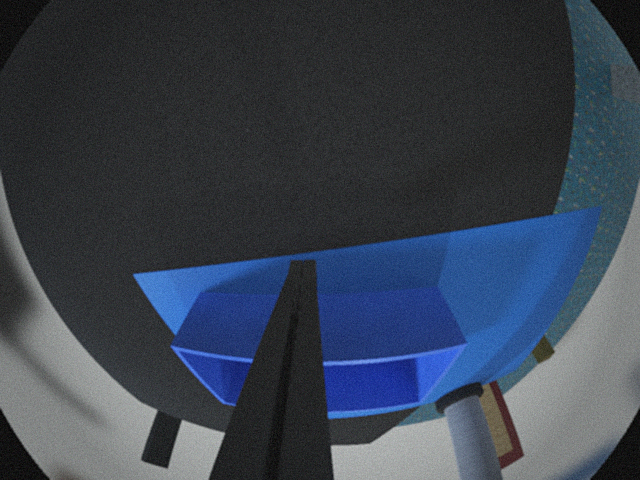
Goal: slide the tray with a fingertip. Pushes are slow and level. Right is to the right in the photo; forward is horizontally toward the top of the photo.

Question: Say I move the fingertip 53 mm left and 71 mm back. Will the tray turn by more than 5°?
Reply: Yes
